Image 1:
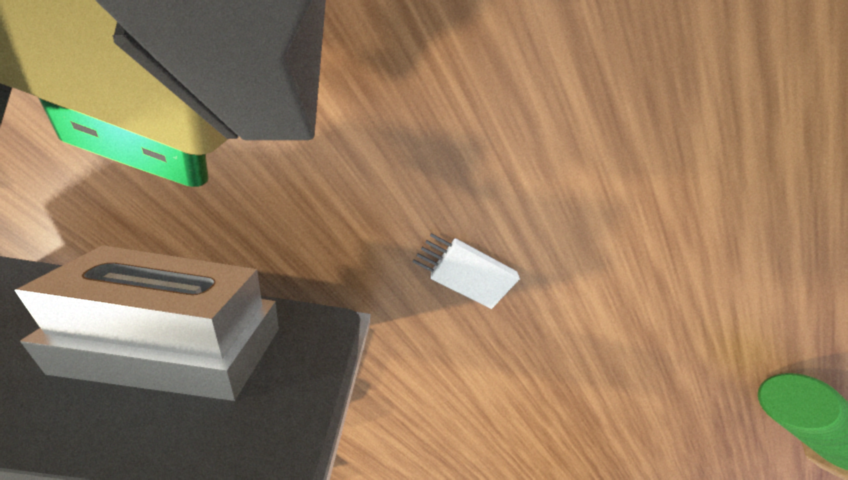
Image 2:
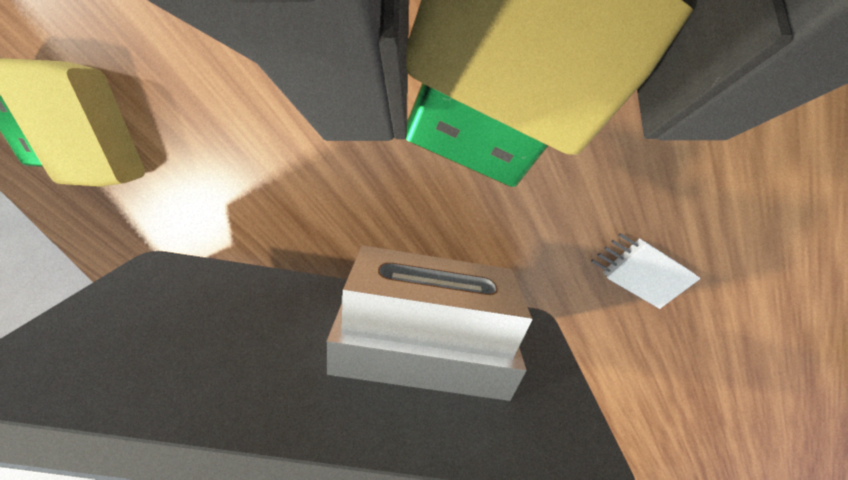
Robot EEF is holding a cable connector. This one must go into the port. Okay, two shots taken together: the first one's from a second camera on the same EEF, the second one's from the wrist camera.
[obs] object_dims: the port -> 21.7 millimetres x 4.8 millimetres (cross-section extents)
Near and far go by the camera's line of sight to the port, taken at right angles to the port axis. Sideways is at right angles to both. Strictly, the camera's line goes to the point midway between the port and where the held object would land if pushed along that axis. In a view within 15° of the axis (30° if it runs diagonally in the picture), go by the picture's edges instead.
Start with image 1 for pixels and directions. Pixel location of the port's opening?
[151, 278]
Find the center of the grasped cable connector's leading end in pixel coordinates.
[138, 159]
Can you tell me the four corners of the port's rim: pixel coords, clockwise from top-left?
[77, 277], [103, 262], [218, 279], [201, 295]
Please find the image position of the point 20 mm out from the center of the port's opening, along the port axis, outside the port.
[111, 172]
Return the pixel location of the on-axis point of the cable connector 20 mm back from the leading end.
[94, 19]
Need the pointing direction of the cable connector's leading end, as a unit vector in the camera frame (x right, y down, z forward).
[-0.38, 0.63, 0.68]
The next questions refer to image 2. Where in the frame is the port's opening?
[438, 278]
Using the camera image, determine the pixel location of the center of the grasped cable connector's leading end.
[461, 159]
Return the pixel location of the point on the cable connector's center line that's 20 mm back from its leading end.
[543, 19]
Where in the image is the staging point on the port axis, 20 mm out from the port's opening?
[463, 172]
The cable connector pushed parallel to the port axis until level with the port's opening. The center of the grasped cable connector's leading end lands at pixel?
[437, 263]
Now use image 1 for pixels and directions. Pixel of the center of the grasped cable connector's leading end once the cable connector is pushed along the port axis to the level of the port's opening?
[171, 263]
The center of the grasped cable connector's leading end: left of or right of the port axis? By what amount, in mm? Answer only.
Right, 4 mm
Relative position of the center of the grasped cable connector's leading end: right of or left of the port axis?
Right
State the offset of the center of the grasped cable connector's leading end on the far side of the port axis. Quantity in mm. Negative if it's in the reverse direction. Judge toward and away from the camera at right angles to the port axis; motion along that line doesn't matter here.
3
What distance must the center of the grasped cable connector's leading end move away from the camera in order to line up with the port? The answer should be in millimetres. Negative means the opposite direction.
-3
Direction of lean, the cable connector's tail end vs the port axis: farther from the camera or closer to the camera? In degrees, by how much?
Closer, 21°
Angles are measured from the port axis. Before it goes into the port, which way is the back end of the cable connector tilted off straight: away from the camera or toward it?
The back end is tilted 21° toward the camera.
